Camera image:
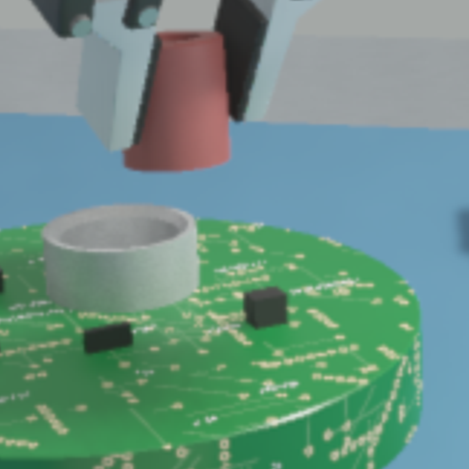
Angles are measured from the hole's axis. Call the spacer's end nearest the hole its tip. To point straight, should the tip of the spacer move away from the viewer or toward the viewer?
away
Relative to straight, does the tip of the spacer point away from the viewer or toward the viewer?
toward
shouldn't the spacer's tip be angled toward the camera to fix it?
no
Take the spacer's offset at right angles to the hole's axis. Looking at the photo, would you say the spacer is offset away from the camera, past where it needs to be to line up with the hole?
Yes
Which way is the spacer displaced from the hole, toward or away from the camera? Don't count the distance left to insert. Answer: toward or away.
away
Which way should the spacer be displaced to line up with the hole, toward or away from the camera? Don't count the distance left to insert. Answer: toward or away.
toward
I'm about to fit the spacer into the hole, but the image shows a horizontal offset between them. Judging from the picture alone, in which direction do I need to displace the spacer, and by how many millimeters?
Left, 13.7 mm.
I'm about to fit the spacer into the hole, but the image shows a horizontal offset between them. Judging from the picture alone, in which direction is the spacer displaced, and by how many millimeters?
Right, 13.7 mm.
